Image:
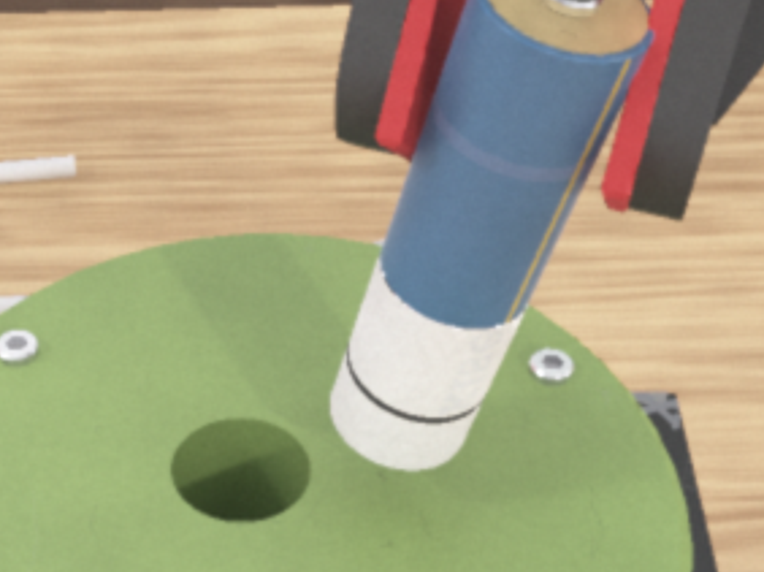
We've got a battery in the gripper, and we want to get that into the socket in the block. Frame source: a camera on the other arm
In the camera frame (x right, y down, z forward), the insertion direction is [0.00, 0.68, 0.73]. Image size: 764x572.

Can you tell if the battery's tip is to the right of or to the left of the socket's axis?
right
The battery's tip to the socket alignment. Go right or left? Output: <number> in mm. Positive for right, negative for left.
-16.0
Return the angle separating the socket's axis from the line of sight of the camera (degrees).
42
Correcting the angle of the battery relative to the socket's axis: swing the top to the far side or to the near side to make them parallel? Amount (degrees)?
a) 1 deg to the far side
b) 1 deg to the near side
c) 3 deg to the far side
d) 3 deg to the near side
c
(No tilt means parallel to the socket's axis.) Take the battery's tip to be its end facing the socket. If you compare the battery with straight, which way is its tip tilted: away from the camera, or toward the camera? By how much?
Away from the camera, 3 degrees
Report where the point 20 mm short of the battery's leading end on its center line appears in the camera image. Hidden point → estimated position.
[453, 279]
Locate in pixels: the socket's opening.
[240, 468]
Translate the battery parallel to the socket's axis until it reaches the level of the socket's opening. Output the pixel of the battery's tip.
[390, 471]
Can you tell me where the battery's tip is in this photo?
[397, 417]
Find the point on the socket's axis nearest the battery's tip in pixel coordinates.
[241, 413]
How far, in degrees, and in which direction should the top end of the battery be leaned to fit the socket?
10° to the left
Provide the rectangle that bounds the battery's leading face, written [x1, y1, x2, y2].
[329, 364, 464, 472]
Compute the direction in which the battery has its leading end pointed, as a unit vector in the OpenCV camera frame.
[-0.17, 0.62, 0.77]
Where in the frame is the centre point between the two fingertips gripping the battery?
[507, 179]
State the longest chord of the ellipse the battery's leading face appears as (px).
139
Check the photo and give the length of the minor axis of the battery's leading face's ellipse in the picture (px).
101
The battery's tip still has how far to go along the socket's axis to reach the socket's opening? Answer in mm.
8.4 mm
